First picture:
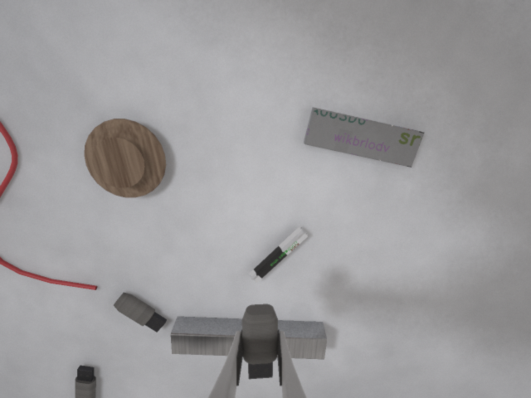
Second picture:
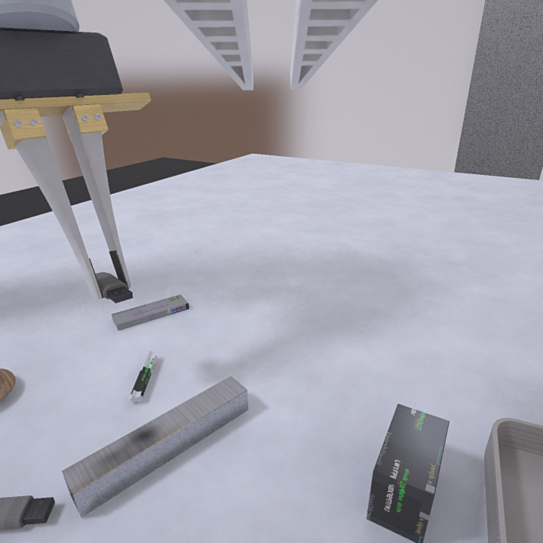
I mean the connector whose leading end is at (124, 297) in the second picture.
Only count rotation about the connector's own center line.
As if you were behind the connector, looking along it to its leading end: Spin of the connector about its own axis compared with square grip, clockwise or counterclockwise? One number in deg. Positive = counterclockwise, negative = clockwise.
4
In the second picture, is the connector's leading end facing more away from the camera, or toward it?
Toward
